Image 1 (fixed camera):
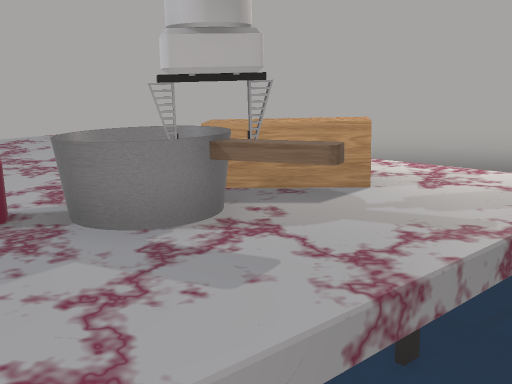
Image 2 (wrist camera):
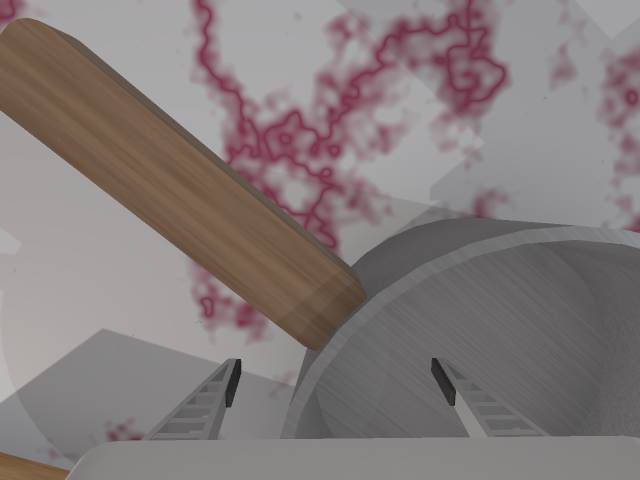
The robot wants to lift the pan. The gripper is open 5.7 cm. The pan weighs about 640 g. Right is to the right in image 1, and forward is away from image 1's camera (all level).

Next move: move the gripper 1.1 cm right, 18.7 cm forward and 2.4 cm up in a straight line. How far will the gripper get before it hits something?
About 7.9 cm
